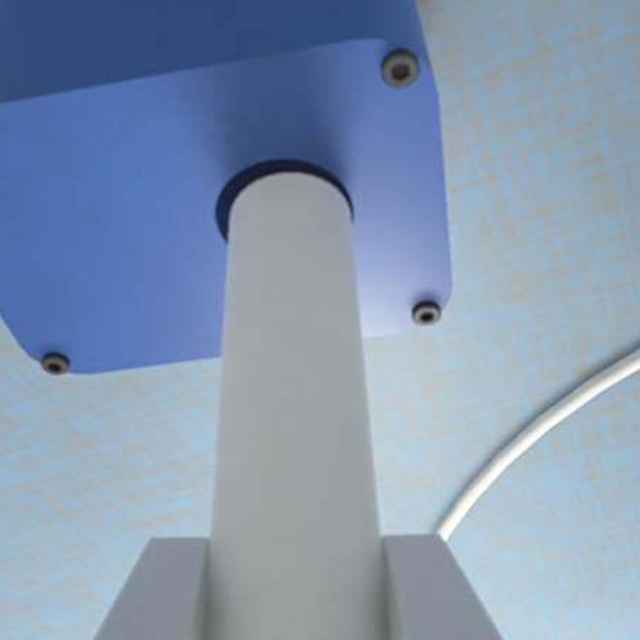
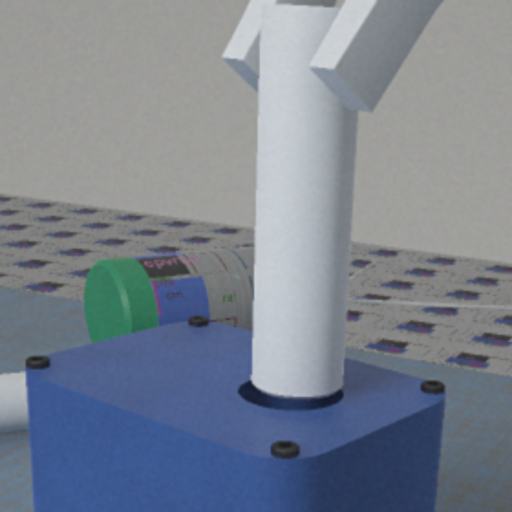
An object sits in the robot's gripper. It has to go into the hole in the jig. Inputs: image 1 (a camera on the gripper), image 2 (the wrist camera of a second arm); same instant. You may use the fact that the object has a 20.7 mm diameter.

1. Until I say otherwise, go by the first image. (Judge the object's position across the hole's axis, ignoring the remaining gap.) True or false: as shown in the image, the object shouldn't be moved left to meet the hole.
False
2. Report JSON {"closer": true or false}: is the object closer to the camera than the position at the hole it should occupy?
{"closer": true}
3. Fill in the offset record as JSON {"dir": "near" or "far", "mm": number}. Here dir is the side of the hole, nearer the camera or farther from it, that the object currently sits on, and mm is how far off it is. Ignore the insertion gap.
{"dir": "near", "mm": 0.9}
